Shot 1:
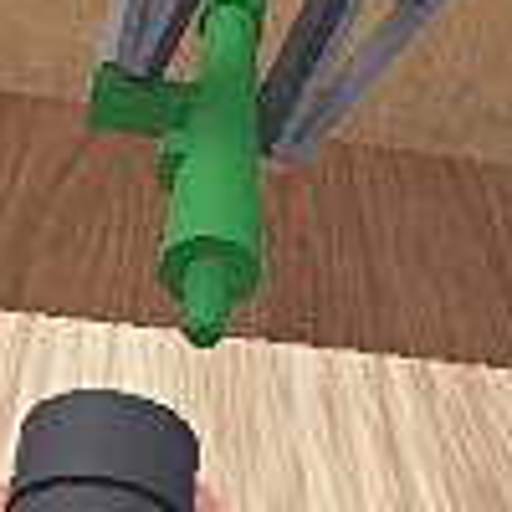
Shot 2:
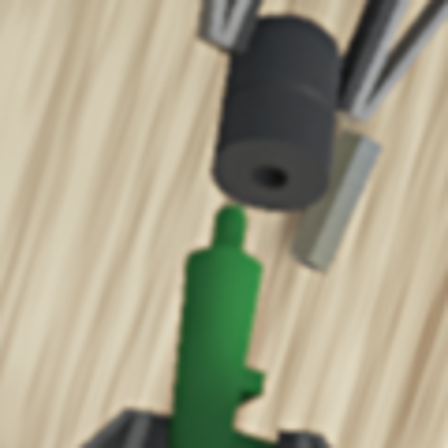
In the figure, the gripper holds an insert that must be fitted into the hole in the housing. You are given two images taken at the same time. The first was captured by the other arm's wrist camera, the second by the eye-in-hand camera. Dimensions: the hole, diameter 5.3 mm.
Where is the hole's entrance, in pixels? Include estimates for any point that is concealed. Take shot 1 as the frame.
[110, 445]
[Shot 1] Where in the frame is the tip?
[203, 336]
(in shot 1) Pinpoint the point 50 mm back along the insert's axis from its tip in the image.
[232, 13]
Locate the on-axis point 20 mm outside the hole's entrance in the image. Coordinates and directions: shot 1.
[134, 286]
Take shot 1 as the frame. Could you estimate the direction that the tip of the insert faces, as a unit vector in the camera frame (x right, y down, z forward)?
[-0.09, 0.83, -0.55]
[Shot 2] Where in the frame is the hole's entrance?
[269, 178]
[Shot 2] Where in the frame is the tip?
[232, 210]
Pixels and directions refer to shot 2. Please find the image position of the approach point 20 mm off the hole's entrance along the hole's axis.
[253, 300]
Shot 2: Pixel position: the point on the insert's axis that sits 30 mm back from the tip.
[201, 425]
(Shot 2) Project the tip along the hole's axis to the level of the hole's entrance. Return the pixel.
[242, 141]
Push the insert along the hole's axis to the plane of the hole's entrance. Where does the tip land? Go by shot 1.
[193, 430]
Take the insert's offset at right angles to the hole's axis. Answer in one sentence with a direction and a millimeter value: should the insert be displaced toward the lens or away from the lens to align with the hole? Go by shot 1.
It should be displaced 4.1 mm away from the lens.
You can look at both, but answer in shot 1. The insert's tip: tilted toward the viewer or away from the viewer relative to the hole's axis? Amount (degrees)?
toward, 1°
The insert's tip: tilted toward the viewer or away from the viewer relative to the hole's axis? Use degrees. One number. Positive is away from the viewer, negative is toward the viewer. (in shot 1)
-1
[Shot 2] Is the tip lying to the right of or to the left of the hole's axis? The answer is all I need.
left
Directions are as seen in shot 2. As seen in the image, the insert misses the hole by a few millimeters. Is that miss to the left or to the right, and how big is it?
To the left, 4.4 mm
